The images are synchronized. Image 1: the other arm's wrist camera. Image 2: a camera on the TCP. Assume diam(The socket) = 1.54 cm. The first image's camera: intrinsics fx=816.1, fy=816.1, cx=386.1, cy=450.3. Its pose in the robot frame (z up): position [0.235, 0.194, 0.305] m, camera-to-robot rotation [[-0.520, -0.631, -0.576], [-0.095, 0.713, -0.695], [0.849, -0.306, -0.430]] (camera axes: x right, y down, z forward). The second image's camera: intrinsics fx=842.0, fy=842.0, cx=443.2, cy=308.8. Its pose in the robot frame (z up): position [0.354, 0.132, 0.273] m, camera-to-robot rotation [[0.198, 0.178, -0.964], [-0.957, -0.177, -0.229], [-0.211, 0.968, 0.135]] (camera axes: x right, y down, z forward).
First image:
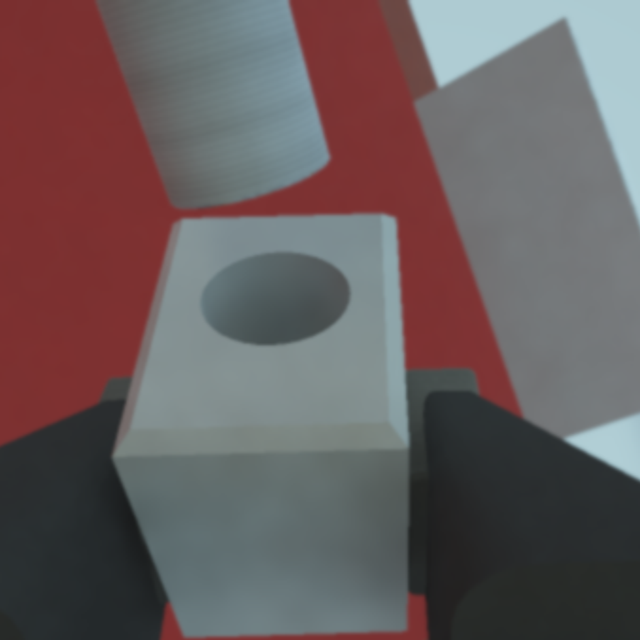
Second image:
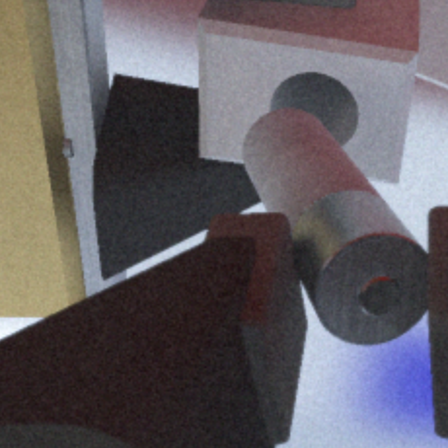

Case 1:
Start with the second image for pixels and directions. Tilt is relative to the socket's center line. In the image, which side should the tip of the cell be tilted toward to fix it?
Right

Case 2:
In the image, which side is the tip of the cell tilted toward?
Left
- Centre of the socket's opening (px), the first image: (275, 295)
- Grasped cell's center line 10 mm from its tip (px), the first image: (212, 60)
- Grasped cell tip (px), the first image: (251, 183)

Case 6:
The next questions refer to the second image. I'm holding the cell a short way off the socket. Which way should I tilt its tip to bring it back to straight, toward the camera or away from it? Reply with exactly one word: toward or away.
toward

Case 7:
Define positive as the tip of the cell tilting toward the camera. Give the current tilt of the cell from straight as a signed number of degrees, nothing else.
-15
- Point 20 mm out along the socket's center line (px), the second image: (301, 173)
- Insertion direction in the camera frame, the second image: [-0.02, -0.64, 0.77]
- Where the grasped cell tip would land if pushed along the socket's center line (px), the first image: (271, 313)
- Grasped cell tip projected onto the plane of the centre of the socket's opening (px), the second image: (297, 110)
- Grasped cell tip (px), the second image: (287, 151)
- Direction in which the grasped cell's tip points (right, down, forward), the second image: [-0.35, -0.47, 0.81]
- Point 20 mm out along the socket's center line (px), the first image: (248, 104)
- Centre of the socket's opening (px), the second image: (314, 114)
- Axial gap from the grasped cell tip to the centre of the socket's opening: 14.4 mm
